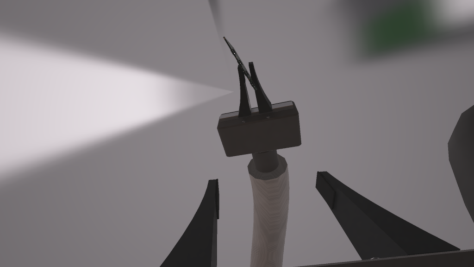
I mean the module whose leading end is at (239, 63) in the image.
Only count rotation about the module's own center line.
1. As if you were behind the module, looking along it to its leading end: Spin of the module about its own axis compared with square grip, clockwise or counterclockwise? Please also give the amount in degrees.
Clockwise, 20.4°
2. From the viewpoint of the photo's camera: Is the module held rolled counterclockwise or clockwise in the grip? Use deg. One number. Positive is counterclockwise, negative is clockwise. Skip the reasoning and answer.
20.4
